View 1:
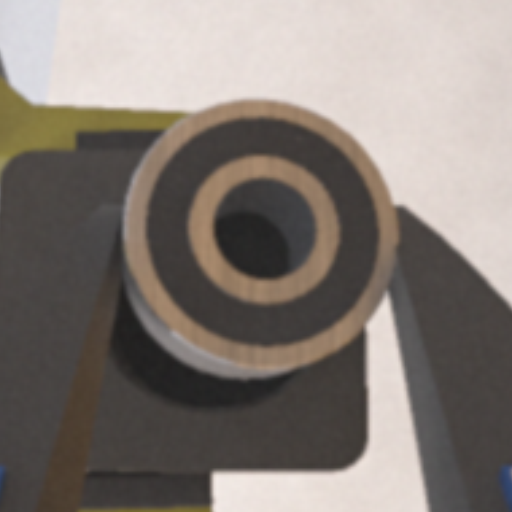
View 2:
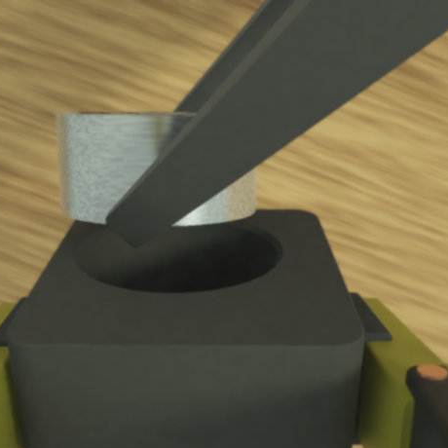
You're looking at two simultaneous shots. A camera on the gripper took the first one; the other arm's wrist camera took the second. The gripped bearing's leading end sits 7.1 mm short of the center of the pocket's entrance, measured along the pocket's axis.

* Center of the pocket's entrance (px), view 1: [212, 289]
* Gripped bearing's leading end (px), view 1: [244, 256]
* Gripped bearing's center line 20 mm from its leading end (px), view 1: [264, 228]
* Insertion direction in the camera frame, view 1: [0.00, 0.33, 0.94]
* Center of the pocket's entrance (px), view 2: [178, 248]
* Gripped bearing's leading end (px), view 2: [159, 208]
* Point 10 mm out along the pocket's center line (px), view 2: [177, 204]
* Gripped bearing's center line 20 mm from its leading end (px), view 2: [157, 114]
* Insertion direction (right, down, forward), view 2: [0.01, 0.90, 0.43]
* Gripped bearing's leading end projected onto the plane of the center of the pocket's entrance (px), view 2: [160, 239]
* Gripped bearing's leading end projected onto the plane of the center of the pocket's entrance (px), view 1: [245, 264]
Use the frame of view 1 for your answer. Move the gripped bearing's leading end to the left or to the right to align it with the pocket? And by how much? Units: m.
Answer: Left, 0.006 m
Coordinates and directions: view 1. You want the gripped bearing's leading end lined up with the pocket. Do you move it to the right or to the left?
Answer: Left
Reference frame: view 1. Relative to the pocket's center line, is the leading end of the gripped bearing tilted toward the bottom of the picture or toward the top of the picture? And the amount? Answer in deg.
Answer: Up, 1°
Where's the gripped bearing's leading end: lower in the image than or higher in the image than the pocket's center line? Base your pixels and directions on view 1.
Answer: Higher
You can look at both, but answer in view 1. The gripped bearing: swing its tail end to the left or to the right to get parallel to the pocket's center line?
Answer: Left
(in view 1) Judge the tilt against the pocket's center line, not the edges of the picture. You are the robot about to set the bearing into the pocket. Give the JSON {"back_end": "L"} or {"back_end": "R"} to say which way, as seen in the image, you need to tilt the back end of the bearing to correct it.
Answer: {"back_end": "L"}
